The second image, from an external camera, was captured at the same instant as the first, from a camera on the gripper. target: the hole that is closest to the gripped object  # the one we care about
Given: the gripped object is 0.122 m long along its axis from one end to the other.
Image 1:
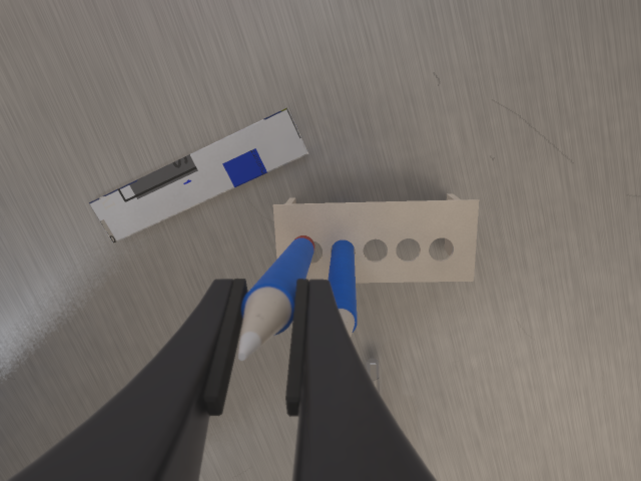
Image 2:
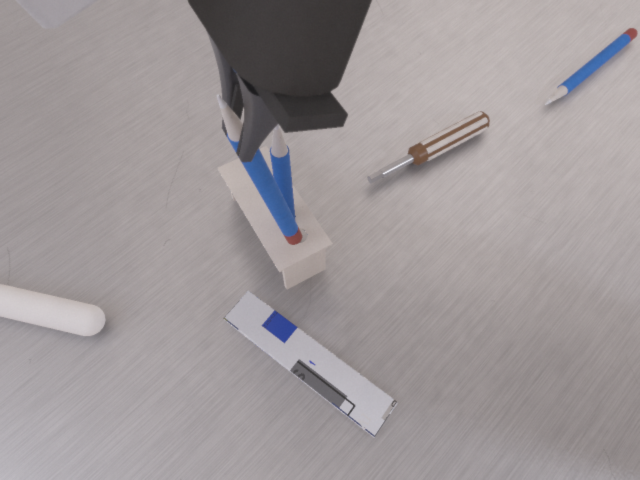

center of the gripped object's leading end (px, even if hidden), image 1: x=303, y=246
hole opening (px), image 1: x=310, y=252
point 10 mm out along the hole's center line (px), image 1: x=308, y=259
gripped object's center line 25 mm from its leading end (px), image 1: x=299, y=254
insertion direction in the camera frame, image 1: [0.04, -0.28, 0.96]
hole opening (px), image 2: x=298, y=235
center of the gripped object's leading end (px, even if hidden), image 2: x=294, y=238
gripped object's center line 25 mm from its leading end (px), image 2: x=284, y=218
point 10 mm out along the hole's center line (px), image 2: x=297, y=227
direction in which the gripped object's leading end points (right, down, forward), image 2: [0.19, 0.43, 0.89]
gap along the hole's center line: 4 mm
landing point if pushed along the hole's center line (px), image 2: x=295, y=241
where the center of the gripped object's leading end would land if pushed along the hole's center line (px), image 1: x=304, y=243

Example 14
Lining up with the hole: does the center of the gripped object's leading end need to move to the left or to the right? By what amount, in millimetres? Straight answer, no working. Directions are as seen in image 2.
right, 2 mm

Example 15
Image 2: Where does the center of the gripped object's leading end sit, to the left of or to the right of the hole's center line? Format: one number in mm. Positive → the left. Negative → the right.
2

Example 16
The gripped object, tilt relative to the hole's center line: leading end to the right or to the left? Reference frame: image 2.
right

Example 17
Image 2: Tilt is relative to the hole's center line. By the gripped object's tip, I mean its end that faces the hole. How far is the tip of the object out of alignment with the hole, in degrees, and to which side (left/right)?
11 degrees, right

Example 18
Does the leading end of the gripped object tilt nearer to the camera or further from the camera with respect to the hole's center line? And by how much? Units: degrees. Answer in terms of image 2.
further, 2 deg

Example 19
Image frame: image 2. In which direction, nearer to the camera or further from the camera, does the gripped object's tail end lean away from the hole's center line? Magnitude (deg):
nearer, 2 deg

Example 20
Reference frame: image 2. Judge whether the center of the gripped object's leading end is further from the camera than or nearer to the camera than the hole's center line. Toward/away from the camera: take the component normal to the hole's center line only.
nearer

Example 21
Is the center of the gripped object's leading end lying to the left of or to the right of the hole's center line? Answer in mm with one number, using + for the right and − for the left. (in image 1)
-4
